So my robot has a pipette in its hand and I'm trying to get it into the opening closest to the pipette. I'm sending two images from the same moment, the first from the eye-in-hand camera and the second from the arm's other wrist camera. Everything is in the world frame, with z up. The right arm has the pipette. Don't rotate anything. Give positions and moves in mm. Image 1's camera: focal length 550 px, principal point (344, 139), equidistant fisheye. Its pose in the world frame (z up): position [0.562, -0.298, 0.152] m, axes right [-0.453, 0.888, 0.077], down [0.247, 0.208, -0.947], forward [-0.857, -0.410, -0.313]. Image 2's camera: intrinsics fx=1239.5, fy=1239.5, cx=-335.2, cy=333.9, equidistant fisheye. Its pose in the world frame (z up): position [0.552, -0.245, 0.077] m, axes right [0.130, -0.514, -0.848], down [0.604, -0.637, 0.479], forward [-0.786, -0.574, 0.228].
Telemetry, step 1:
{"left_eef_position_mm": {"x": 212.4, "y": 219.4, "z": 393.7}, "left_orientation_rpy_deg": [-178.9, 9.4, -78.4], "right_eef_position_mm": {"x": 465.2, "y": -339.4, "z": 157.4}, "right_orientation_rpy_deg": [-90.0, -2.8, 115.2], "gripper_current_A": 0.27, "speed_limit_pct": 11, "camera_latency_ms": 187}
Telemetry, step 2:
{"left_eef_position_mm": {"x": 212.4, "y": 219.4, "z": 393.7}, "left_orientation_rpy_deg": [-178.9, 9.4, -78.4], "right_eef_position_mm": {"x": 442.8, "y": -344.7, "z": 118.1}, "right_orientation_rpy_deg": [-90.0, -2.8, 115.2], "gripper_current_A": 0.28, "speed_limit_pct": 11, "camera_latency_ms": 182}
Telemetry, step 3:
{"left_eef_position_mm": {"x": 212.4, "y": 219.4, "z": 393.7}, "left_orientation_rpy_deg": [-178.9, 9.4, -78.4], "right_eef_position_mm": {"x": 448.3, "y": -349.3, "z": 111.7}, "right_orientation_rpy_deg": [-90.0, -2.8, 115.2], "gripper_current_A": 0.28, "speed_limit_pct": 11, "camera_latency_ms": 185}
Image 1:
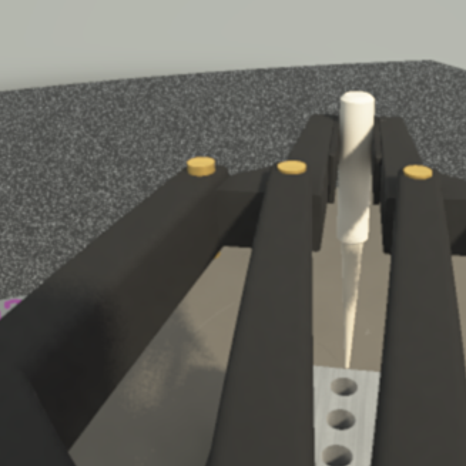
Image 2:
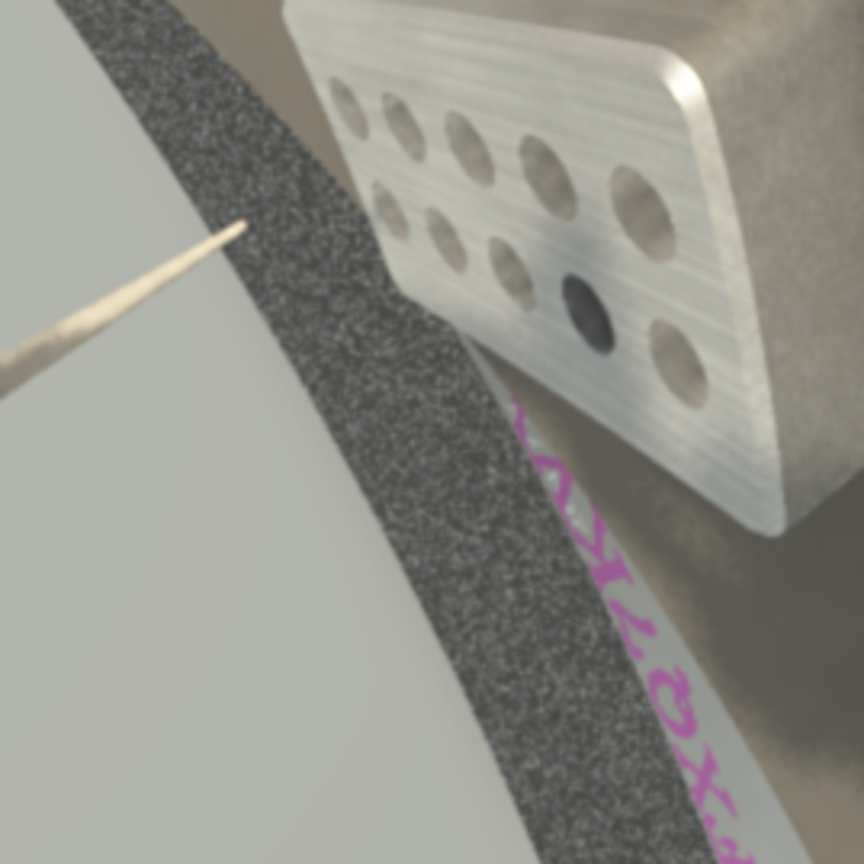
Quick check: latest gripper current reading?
0.28 A

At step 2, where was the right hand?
{"x": 442.8, "y": -344.7, "z": 118.1}

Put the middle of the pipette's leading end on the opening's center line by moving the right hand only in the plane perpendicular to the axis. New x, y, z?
{"x": 447.6, "y": -349.7, "z": 111.7}

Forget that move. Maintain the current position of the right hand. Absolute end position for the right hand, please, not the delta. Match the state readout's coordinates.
{"x": 448.3, "y": -349.3, "z": 111.7}
